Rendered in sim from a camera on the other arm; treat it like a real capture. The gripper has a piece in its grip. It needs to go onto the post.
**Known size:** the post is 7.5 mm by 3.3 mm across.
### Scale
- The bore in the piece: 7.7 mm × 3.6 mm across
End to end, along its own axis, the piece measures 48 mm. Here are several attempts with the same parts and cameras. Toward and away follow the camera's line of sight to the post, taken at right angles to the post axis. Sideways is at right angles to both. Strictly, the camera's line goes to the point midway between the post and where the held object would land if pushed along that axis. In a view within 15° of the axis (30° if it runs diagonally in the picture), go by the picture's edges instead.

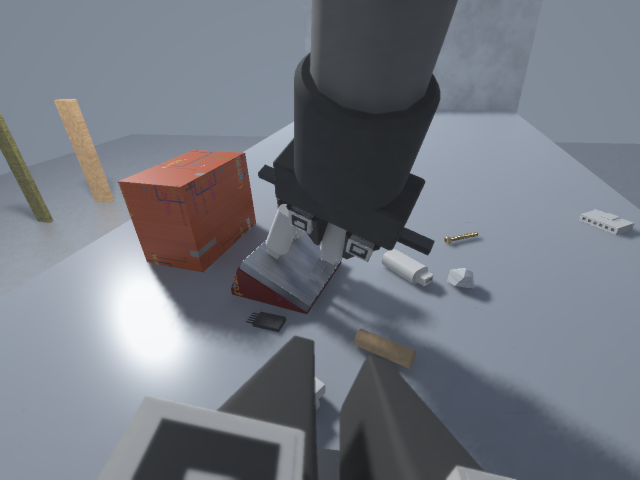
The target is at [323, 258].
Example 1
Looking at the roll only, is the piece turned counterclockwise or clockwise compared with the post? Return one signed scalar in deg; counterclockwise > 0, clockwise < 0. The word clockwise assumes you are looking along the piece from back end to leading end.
0
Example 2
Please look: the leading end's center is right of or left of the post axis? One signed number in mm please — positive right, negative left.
4.1
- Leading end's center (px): [328, 259]
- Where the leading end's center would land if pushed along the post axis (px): [328, 260]
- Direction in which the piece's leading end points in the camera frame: [-0.26, 0.78, 0.57]

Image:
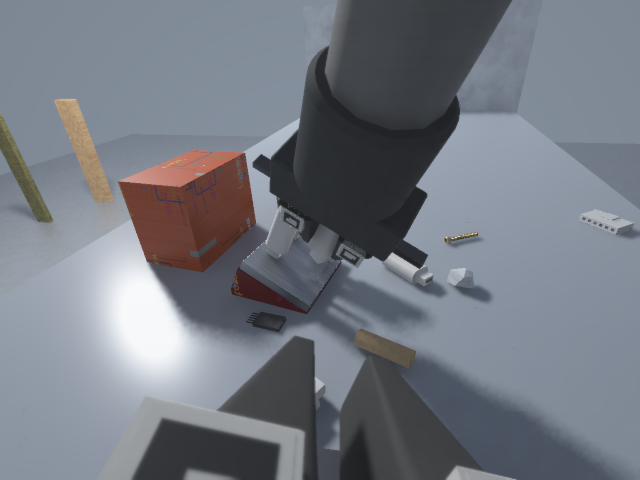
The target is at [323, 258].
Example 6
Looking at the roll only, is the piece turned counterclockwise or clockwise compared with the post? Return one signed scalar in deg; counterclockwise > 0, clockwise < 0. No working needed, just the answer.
-26
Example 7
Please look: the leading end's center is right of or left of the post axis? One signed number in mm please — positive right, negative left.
-5.3
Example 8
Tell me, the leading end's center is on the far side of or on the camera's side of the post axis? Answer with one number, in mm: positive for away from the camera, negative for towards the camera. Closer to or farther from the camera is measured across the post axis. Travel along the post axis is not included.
-7.7
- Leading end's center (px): [316, 258]
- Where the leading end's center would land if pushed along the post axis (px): [315, 261]
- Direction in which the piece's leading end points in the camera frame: [-0.38, 0.73, 0.57]

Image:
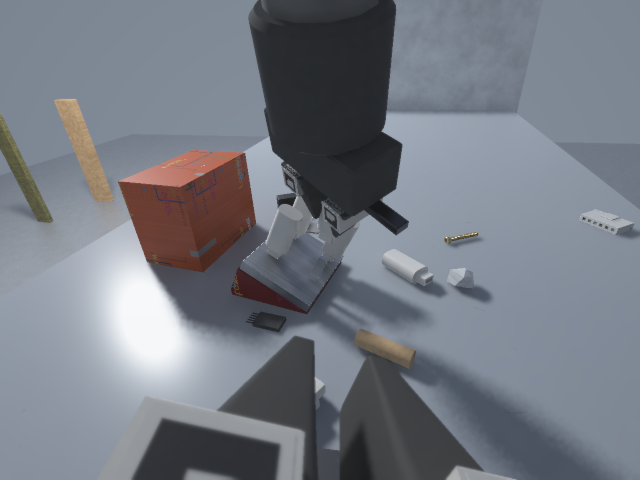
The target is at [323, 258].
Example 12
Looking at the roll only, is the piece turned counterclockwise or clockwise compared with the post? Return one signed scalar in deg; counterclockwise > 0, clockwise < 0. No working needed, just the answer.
-2
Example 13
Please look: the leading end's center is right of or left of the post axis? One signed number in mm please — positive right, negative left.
-5.7
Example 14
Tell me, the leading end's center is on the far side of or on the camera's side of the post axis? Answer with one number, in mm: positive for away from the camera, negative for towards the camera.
0.5
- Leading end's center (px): [326, 239]
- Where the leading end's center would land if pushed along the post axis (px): [317, 255]
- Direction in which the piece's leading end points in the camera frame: [-0.27, 0.78, 0.56]

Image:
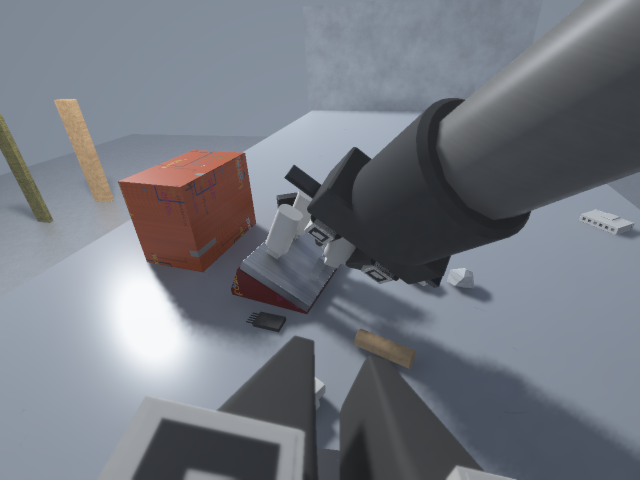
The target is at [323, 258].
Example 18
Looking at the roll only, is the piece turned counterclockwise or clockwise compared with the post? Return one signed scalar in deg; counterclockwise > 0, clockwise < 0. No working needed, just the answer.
20
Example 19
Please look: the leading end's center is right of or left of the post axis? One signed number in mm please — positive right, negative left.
7.0
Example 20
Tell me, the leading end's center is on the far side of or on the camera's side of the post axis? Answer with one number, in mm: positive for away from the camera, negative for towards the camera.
-0.8
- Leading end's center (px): [331, 263]
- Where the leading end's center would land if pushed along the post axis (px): [331, 263]
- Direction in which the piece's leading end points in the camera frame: [-0.37, 0.69, 0.63]

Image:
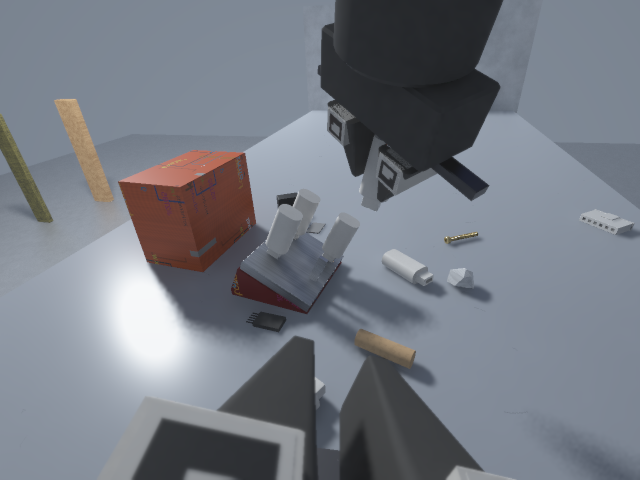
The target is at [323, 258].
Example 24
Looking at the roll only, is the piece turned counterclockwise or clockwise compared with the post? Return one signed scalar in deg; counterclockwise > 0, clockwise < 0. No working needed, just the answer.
-1
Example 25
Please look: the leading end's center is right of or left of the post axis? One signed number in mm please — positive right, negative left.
10.9
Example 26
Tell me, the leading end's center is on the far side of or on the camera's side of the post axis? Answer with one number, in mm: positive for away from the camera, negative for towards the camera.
-6.5
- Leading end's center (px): [370, 206]
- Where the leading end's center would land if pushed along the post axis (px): [333, 270]
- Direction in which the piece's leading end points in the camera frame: [-0.17, 0.77, 0.62]

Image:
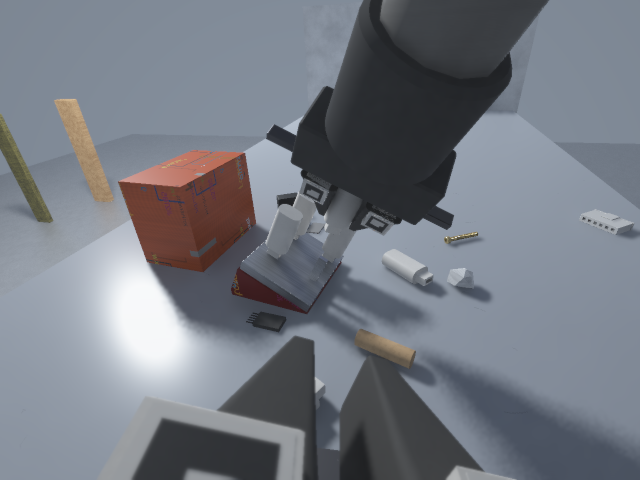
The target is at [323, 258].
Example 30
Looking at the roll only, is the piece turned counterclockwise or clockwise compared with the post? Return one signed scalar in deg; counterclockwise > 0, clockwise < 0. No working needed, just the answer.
28
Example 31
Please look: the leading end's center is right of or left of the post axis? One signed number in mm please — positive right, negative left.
-5.0
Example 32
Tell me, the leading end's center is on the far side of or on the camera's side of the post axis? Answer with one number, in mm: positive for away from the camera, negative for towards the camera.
2.8
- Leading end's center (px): [331, 230]
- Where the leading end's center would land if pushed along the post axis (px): [319, 253]
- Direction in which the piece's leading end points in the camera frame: [-0.37, 0.71, 0.60]

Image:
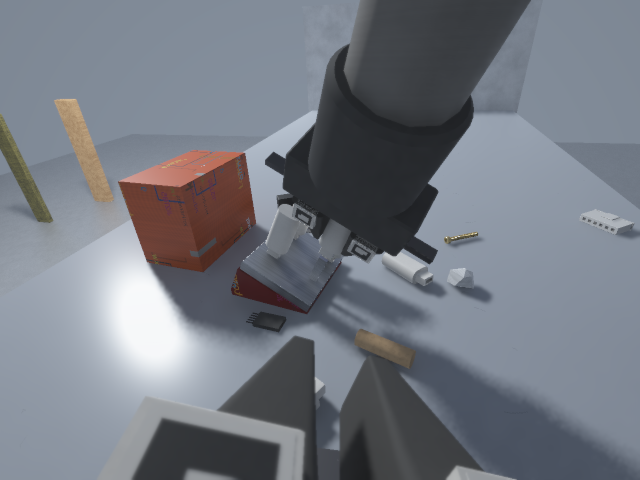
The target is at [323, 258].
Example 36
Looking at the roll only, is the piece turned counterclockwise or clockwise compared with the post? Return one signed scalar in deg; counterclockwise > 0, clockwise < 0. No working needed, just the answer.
0
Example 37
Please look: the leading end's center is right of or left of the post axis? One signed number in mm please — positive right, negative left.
0.0
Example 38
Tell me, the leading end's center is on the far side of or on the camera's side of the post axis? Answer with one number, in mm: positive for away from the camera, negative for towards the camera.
0.0
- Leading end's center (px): [326, 254]
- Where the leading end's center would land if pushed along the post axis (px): [323, 258]
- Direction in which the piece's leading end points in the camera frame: [-0.37, 0.71, 0.60]

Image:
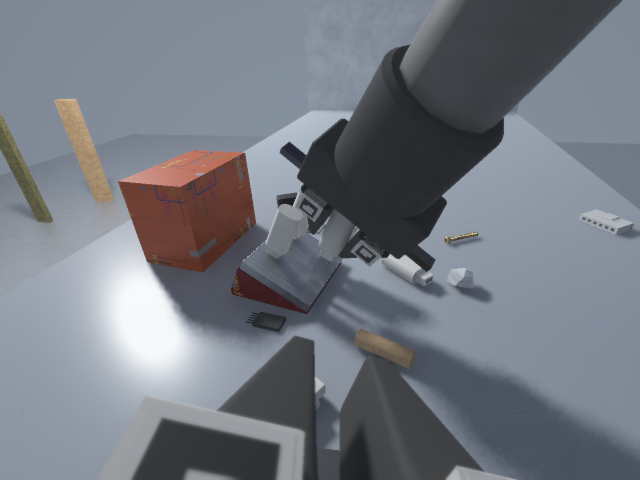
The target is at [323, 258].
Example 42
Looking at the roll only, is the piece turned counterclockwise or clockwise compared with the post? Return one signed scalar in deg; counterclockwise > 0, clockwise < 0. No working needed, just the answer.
0
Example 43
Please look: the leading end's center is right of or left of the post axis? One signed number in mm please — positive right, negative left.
1.1
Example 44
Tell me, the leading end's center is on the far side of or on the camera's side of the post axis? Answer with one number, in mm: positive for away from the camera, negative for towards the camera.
0.8
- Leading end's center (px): [326, 256]
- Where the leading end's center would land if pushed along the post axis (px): [325, 258]
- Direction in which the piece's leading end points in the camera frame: [-0.32, 0.74, 0.60]
